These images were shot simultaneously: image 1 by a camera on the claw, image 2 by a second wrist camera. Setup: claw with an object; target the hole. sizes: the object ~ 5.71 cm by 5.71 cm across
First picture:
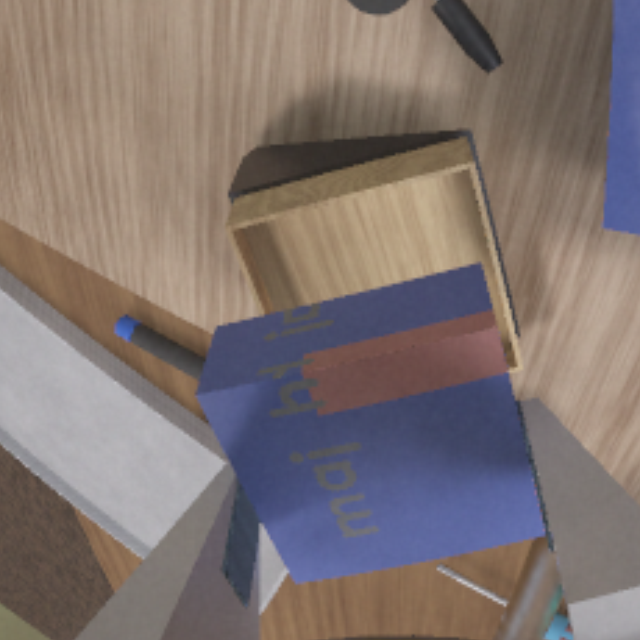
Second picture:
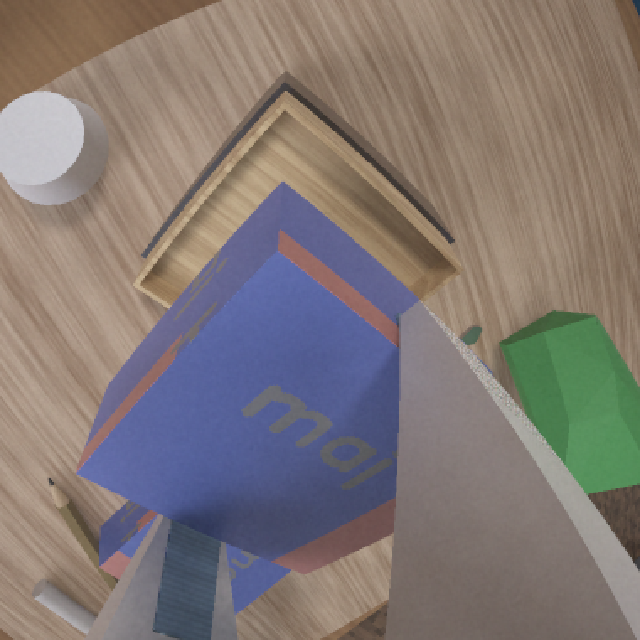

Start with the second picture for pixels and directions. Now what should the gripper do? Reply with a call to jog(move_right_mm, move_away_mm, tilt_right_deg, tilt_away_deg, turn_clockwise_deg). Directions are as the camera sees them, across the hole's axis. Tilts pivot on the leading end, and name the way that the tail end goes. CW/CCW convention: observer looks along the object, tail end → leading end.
jog(-0.1, 0.3, 0, 0, 0)
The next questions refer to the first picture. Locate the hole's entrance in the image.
[381, 303]
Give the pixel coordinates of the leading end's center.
[382, 401]
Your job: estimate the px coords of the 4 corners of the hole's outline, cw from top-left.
[231, 230], [470, 168], [517, 367], [307, 415]
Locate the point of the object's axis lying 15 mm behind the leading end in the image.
[383, 445]
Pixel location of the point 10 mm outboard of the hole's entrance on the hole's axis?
[382, 323]
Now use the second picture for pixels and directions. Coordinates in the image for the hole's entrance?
[296, 273]
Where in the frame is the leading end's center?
[297, 376]
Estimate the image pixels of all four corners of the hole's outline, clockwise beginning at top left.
[284, 109], [457, 270], [303, 392], [139, 284]
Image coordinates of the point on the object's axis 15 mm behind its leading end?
[297, 432]
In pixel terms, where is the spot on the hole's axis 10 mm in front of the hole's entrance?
[296, 292]
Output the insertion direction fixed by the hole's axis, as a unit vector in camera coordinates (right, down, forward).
[0.03, -0.70, 0.72]
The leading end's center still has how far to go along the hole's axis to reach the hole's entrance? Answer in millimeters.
41.8 mm
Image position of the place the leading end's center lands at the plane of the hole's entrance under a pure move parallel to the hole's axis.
[297, 272]
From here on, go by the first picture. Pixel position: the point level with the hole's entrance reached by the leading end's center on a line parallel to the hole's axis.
[380, 304]
